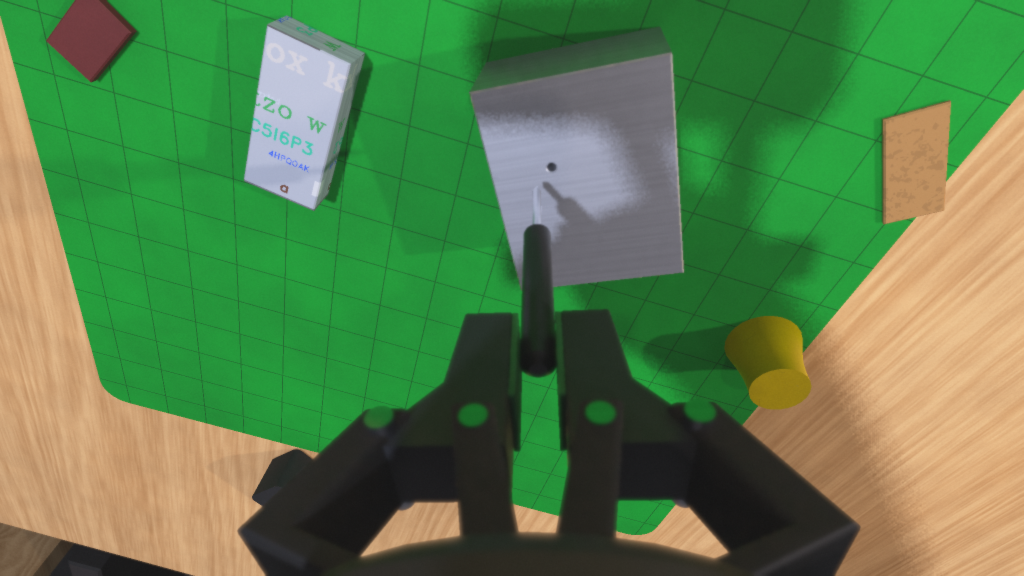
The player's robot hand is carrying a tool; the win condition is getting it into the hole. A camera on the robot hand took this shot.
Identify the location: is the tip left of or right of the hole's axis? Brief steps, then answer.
Tip at [536, 186], hole at [551, 167]
Gap along the axis ≈ 8.3 mm
Pushed straight in, it lands at [538, 175]
Its miss has a component of 11.6 px left
Scale that way ≈ 3.06 px/mm
Offset = 11.6 / 3.06 = 3.8 mm
So: left
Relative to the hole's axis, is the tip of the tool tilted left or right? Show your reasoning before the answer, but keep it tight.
Tip at [536, 186]
50 mm back along its center line: [537, 276]
If it were straight, that would be at [520, 276]
The difference has a component of 16.6 px right
At about 4.09 px/mm, that's 16.6 / 4.09 = 4.1 mm
Its tail end leans asin(4.1 / 50) = 5° that way, so its tip points left
So: left
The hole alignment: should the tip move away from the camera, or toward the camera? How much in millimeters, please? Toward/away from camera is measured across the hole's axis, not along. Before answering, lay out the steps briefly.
Tip at [536, 186], hole at [551, 167]
Gap along the axis ≈ 8.3 mm
Pushed straight in, it lands at [538, 175]
Its miss has a component of 9.2 px away from the camera
Scale that way ≈ 2.85 px/mm
Offset = 9.2 / 2.85 = 3.2 mm
So: toward, 3.2 mm
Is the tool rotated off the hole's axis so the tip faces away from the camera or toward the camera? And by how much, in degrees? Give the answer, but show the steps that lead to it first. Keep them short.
If it were straight, the tool would be seen about 26° from end-on
It's seen about 26° from end-on
Its tail end leans 26 - 26 = 0°
So: 0 deg
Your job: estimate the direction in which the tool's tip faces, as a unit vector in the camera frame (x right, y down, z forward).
[0.03, -0.59, 0.81]
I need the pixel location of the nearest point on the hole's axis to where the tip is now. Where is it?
[550, 178]
